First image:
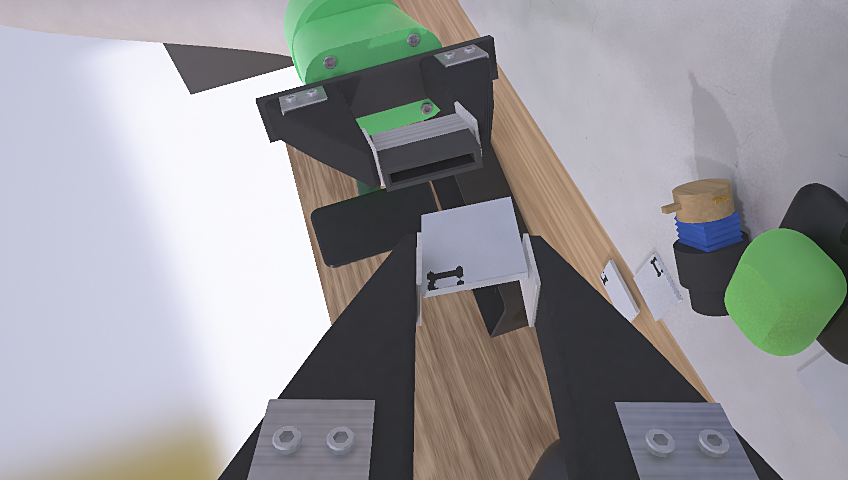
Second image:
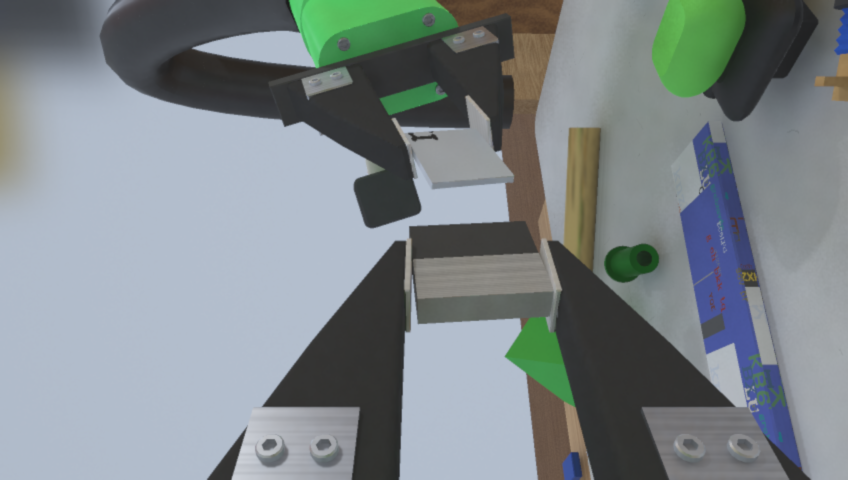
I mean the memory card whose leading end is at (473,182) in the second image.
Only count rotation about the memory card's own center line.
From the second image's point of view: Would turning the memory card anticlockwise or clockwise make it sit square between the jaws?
Anticlockwise
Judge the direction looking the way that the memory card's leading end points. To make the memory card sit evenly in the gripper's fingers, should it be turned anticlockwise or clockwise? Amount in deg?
Clockwise, 15 degrees
